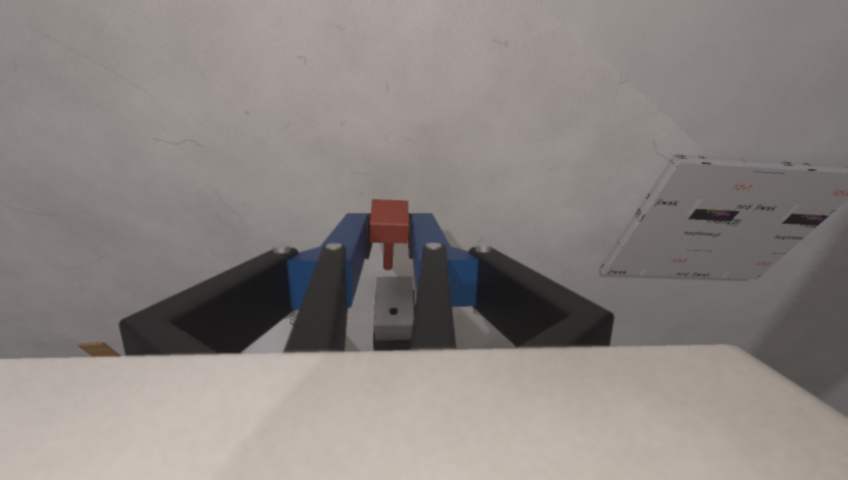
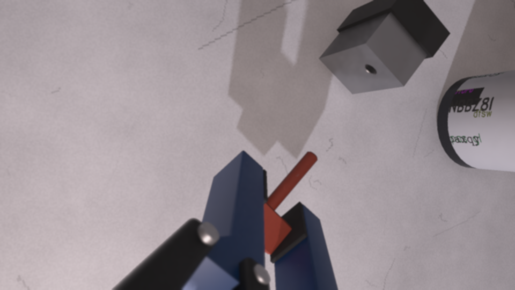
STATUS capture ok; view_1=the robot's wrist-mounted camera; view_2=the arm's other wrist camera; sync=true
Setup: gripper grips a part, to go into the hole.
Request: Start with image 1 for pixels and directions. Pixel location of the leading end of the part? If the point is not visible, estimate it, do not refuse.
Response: (387, 267)
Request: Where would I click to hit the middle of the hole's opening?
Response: (393, 311)
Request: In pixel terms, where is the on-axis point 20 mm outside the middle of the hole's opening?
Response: (392, 289)
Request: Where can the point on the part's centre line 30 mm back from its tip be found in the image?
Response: (389, 222)
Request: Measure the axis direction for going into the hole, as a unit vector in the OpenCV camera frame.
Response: [-0.04, 0.70, 0.72]
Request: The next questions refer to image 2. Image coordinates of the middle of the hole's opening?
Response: (370, 69)
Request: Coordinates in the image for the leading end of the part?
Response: (313, 154)
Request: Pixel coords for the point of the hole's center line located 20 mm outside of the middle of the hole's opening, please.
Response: (339, 109)
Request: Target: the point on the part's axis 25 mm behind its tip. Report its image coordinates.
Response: (267, 208)
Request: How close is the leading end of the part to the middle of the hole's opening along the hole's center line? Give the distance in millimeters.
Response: 39.7 mm
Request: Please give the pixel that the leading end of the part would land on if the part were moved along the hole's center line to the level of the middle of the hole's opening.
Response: (376, 73)
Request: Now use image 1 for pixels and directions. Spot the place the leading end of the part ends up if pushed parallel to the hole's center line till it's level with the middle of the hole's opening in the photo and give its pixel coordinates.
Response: (389, 313)
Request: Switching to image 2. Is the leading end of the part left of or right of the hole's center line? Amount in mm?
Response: right, 2.6 mm
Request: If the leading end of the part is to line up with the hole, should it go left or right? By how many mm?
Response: left, 2.6 mm
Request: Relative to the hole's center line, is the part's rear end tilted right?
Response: no
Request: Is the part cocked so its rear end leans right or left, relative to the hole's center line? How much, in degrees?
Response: left, 3 deg
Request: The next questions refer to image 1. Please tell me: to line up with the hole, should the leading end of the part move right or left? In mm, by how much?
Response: right, 2.2 mm
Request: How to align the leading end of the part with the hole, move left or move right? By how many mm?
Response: right, 2.2 mm
